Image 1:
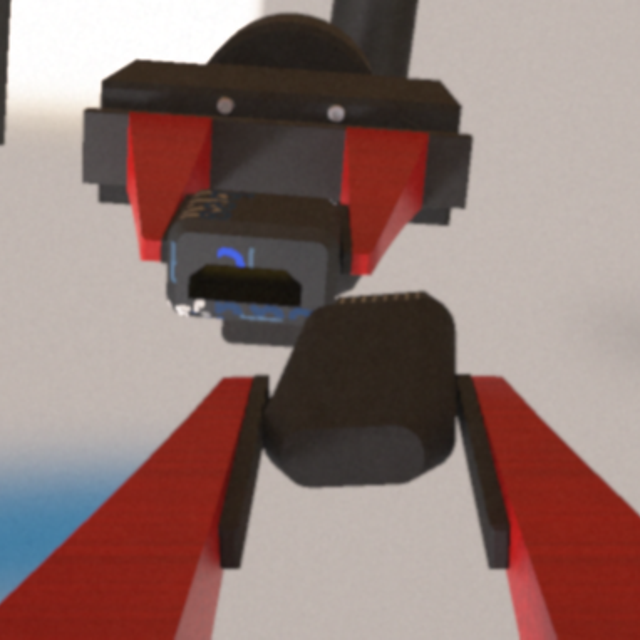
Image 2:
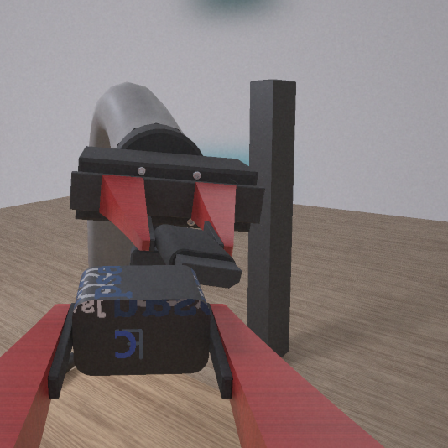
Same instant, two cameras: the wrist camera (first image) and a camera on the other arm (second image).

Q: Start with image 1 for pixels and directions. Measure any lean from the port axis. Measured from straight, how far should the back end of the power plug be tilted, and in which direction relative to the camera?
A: 2°, away from the camera

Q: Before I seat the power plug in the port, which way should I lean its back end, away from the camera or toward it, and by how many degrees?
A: Away from the camera, by 2 degrees.

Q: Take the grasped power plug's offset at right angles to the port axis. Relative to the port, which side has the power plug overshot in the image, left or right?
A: Right

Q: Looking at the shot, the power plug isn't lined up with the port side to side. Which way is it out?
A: Right

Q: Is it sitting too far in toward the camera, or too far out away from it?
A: Too far in toward the camera

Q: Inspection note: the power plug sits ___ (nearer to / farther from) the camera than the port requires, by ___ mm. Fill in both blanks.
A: Nearer to, 6.1 mm

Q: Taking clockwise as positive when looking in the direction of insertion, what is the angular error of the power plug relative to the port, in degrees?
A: -11°

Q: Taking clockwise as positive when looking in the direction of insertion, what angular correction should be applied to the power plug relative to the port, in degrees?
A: 11°

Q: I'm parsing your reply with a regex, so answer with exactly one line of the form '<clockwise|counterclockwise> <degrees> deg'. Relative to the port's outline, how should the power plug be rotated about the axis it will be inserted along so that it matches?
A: clockwise 11 deg

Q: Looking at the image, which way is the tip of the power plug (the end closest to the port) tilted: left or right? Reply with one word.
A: right
